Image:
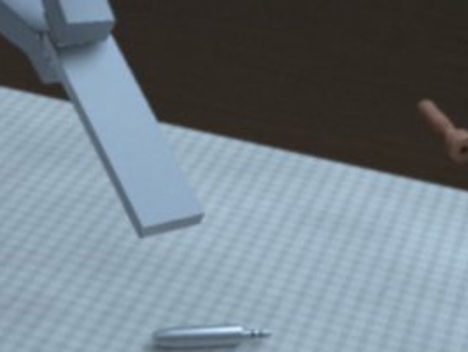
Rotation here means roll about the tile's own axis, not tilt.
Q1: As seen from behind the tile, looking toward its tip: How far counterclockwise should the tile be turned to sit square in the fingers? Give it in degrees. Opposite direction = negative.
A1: 7.2

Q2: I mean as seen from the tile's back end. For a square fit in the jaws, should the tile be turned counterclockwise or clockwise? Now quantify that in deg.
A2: counterclockwise, 7.2°

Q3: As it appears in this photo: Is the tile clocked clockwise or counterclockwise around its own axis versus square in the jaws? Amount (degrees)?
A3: counterclockwise, 7.2°

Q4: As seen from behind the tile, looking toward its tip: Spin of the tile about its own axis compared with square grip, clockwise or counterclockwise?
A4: clockwise
